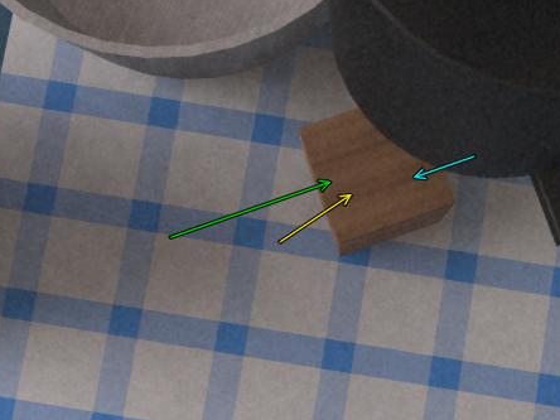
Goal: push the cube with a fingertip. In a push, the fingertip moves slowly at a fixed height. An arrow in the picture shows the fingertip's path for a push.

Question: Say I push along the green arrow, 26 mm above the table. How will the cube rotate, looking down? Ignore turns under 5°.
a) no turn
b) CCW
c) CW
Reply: a
